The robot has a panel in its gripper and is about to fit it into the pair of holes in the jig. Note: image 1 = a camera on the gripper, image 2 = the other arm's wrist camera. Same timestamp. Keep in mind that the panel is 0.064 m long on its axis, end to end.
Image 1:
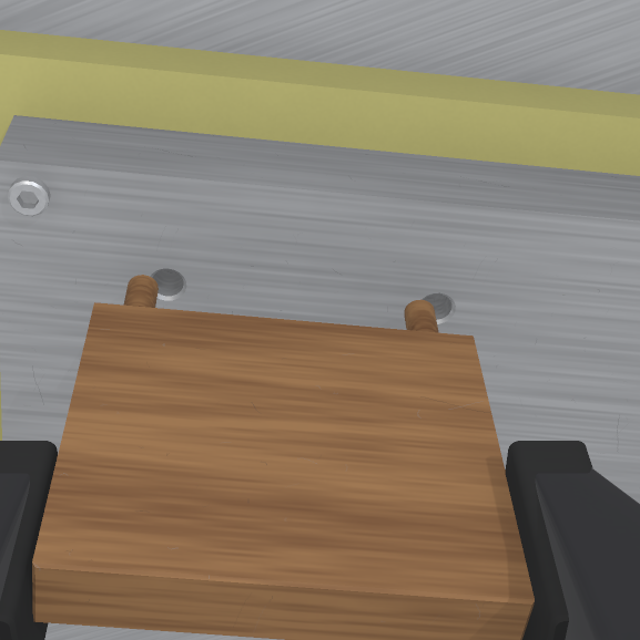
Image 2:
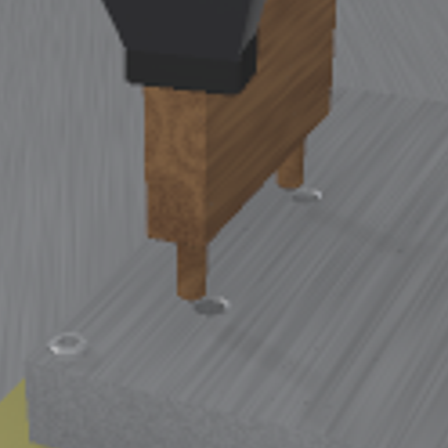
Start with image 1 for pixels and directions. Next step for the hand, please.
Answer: Move the panel 3 mm right and 2 mm away from the camera. Then push it straight in.
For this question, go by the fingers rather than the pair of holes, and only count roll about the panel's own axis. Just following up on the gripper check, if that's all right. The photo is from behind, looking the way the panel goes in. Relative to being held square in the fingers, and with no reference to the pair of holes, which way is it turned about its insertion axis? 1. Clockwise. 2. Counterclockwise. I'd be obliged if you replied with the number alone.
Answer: 1
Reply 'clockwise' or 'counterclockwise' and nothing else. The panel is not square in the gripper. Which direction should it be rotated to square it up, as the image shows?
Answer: counterclockwise
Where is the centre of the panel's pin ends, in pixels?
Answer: [282, 297]
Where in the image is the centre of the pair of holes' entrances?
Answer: [302, 296]
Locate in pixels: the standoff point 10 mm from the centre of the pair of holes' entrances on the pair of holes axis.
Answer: [303, 332]
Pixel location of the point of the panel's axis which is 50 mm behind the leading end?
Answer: [282, 523]
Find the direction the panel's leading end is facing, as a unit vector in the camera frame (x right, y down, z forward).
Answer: [0.00, -0.54, 0.84]
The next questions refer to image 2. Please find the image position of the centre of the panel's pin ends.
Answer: [243, 236]
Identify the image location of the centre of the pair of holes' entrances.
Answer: [260, 247]
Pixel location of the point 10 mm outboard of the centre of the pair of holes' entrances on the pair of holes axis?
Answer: [262, 196]
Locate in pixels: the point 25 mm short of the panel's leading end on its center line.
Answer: [246, 102]
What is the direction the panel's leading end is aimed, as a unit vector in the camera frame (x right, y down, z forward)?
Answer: [0.04, 0.81, 0.58]
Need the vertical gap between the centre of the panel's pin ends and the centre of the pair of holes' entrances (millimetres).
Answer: 4 mm
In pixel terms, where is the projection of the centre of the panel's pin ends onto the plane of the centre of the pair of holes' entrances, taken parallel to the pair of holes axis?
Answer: [243, 254]
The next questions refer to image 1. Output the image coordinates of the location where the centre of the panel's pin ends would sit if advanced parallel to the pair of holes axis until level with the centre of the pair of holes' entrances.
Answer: [282, 285]
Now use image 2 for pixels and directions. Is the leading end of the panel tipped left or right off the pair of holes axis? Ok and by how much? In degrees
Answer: 0°
